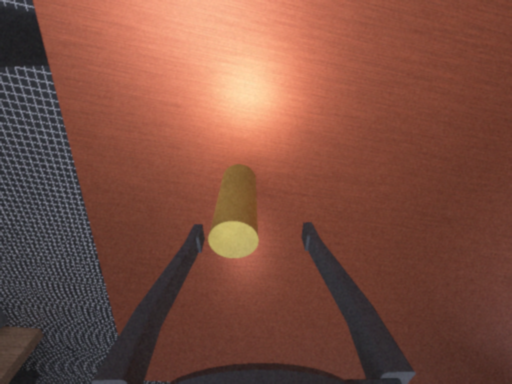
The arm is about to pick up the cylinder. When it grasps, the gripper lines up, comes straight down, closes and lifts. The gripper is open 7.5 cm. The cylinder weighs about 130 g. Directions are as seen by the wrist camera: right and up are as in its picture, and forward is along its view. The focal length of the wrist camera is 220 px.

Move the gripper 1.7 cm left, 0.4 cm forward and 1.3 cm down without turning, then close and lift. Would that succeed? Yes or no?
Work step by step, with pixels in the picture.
Open fingertips: (183, 246) and (278, 245)
Their height above the table: 12.0 cm
Way in: clear.
Between the pads: nothing. They close 1.0 cm short of it.
Answer: No
